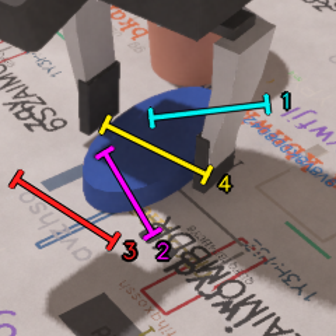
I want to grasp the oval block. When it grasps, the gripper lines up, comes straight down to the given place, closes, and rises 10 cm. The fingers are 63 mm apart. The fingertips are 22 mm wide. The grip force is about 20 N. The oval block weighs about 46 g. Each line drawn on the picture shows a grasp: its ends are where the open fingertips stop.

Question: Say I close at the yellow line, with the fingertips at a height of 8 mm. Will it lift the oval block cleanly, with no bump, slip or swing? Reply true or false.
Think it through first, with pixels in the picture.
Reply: Open fingertips: (105, 124) and (206, 174)
Way in: clear.
The fingers overlap it by 5 mm from their tips.
Width at the pads: 49 mm
Once gripped, the pads press on it head-on.
Weight: about 46 g
Center of mass: (155, 146), 4 mm horizontally from the middle of where it's gripped
The pads can hold that.
Answer: true
